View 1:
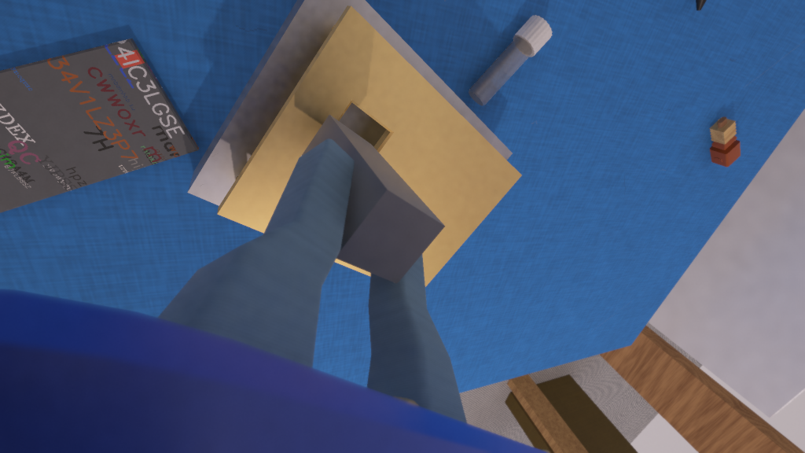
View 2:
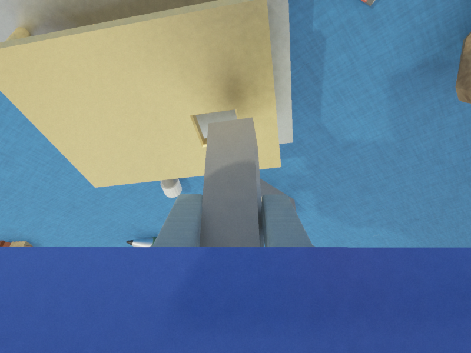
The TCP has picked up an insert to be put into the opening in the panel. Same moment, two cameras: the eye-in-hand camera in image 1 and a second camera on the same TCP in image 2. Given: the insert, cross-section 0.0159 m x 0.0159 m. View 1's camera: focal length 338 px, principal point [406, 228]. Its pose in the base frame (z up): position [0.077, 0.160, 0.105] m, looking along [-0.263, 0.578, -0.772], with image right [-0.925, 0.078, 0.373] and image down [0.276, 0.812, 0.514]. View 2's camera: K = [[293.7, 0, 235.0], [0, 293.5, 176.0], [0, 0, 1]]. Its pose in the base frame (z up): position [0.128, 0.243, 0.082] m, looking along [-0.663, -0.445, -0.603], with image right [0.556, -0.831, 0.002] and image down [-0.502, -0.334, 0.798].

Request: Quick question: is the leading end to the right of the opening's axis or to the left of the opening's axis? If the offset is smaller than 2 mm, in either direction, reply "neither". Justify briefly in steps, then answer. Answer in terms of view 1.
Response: Leading end at [336, 151], opening at [357, 139]
Gap along the axis ≈ 10.8 mm
Pushed straight in, it lands at [329, 140]
Its miss has a component of 28.3 px left
Scale that way ≈ 2.95 px/mm
Offset = 28.3 / 2.95 = 9.6 mm
=> left
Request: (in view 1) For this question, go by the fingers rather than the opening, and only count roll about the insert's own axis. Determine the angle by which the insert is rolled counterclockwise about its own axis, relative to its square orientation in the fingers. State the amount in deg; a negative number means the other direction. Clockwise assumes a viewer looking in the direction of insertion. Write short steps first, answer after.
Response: Across its leading end, its midline runs from [321, 171] to [351, 129]
Square in the fingers, that would run from [318, 169] to [354, 133]
So it's rolled about 11° counterclockwise
=> 11
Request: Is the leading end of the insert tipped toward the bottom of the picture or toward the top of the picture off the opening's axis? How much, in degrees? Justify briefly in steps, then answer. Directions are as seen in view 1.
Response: Leading end at [336, 151]
50 mm back along its center line: [391, 238]
If it were straight, that would be at [391, 238]
The difference has a component of 0.0 px toward the top of the picture
At about 4.22 px/mm, that's 0.0 / 4.22 = 0.0 mm
Its rear end leans asin(0.0 / 50) = 0° that way
=> 0°
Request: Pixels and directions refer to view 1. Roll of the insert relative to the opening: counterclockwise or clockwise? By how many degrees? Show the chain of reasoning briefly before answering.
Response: Across its leading end, its midline runs from [321, 171] to [351, 129]
Matched to the opening, that would run from [321, 171] to [351, 130]
So it's rolled about 0°
=> 0°
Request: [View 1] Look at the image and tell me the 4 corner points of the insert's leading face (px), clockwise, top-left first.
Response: [329, 114], [371, 144], [342, 183], [299, 158]
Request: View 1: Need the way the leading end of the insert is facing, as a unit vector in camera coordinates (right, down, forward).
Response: [-0.37, -0.51, 0.77]
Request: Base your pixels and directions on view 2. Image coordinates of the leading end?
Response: [234, 136]
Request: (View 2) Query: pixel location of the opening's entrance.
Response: [218, 129]
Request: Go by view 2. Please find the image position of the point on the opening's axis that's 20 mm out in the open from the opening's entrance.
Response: [216, 167]
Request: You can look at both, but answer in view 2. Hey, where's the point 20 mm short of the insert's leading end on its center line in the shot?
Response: [234, 179]
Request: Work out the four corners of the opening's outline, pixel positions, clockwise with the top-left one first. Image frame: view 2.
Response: [192, 116], [234, 110], [241, 141], [203, 145]
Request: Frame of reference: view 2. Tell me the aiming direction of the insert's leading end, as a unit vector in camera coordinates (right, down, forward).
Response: [0.00, -0.80, 0.60]
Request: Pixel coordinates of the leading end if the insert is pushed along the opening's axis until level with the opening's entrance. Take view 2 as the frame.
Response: [234, 116]
